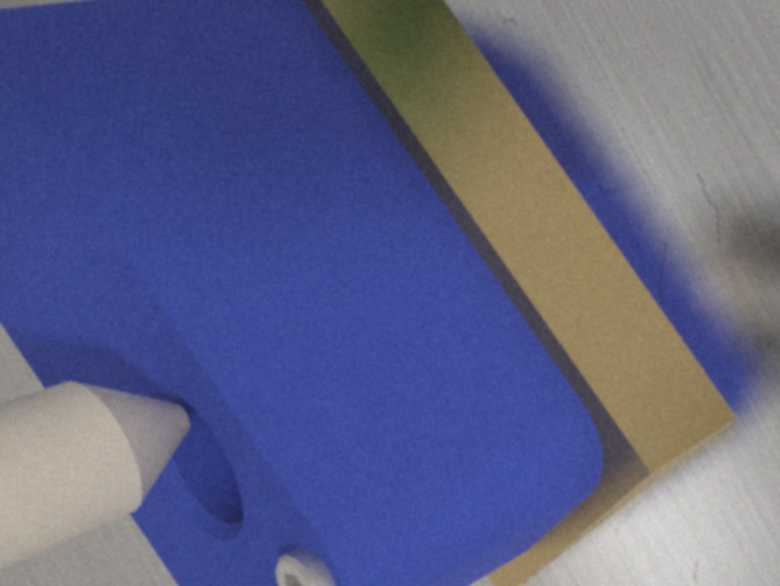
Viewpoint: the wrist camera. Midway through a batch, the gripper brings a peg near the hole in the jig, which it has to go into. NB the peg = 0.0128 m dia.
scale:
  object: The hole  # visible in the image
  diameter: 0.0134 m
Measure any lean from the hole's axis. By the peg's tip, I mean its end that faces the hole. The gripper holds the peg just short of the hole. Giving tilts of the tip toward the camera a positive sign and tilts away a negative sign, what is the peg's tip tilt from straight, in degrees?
-2°
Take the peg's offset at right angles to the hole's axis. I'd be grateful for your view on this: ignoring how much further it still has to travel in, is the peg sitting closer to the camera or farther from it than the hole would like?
closer
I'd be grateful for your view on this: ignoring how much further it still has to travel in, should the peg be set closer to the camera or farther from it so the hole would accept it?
farther
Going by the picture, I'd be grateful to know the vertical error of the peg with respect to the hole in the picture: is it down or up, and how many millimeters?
Up, 4.8 mm
